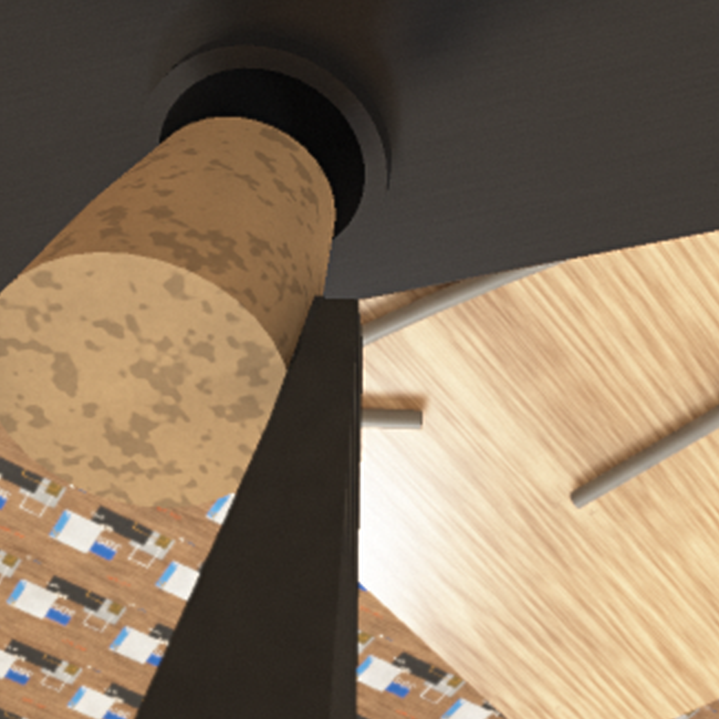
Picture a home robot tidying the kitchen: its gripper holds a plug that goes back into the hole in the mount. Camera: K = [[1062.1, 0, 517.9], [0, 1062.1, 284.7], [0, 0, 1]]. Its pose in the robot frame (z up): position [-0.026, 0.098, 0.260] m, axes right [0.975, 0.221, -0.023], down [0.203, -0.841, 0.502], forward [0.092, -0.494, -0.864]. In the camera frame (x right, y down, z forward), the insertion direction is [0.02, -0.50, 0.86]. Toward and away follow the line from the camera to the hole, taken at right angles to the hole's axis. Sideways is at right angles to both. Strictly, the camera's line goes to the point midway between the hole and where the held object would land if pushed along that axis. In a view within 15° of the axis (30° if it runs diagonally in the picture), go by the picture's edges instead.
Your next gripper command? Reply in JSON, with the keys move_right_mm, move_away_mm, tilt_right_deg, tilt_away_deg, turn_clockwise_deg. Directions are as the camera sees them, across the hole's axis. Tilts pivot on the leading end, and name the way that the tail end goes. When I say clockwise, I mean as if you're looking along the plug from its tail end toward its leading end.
{"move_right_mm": 0.0, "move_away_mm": 0.0, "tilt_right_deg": 0, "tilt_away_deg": 0, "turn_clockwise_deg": 0}
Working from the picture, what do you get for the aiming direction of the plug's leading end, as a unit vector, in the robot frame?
[0.00, 0.00, -1.00]
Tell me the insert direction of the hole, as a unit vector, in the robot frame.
[0.00, 0.00, -1.00]
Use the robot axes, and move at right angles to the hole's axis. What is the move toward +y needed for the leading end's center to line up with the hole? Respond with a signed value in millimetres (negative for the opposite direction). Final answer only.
0.0
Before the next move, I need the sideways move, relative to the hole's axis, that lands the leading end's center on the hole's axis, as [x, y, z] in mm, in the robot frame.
[0.0, 0.0, 0.0]
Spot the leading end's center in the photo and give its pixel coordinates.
(240, 206)
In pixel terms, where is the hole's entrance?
(262, 167)
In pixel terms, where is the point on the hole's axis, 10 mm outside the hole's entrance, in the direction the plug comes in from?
(244, 199)
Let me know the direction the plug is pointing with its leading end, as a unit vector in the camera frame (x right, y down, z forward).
[0.02, -0.50, 0.86]
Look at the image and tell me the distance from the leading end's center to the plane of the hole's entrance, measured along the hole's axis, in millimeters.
12.1 mm
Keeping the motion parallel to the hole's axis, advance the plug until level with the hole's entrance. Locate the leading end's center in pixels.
(262, 167)
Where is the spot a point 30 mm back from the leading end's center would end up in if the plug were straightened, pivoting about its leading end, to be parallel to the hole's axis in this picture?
(167, 333)
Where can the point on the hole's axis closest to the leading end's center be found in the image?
(240, 206)
